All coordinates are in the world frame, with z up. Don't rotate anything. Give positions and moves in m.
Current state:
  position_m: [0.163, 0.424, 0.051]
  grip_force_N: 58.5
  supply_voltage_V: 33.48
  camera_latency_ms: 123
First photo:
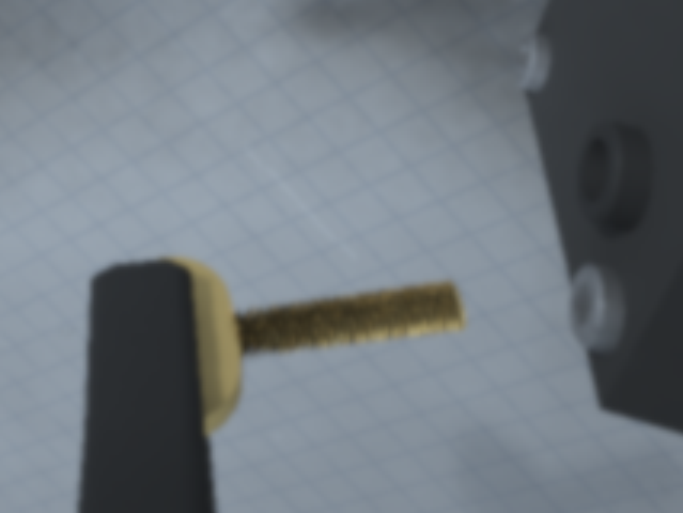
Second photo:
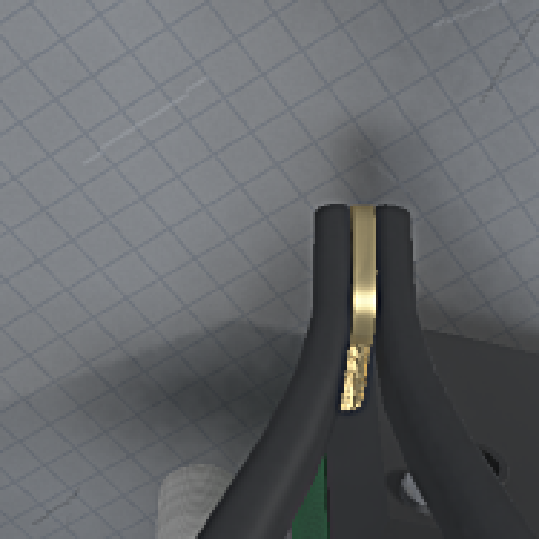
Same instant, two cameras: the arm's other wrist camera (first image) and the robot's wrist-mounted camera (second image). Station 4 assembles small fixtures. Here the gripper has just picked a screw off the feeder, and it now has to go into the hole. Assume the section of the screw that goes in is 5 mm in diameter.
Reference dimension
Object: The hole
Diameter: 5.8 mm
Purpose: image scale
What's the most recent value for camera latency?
123 ms
